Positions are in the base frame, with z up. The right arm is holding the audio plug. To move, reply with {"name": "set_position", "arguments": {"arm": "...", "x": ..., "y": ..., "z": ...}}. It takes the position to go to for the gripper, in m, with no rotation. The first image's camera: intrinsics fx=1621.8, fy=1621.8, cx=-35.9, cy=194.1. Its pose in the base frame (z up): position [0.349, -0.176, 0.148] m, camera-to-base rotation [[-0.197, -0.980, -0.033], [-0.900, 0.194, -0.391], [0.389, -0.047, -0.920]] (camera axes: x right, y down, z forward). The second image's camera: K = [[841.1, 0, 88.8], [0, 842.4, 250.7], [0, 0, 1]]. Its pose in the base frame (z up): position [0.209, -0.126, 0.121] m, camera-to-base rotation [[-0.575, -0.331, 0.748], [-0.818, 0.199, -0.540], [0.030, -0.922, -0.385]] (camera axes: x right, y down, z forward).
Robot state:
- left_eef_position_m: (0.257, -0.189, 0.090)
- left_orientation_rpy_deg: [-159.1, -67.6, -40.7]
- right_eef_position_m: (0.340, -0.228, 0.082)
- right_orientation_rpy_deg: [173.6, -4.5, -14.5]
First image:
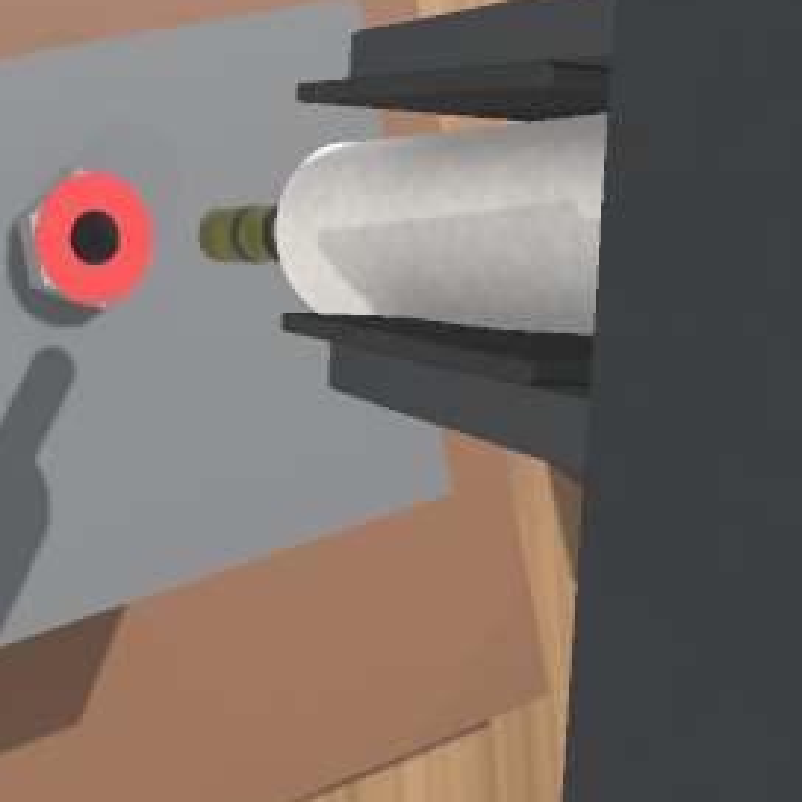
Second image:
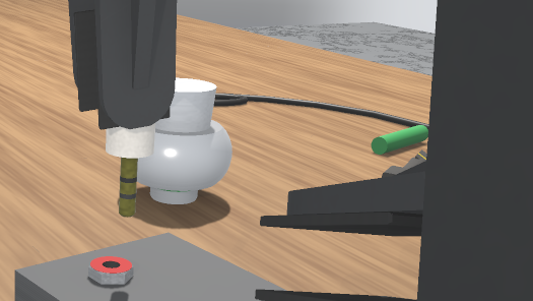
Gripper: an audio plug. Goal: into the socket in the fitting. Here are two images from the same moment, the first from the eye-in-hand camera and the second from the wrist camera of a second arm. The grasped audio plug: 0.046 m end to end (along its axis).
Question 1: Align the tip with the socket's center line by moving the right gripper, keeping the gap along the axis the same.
{"name": "set_position", "arguments": {"arm": "right", "x": 0.341, "y": -0.225, "z": 0.082}}
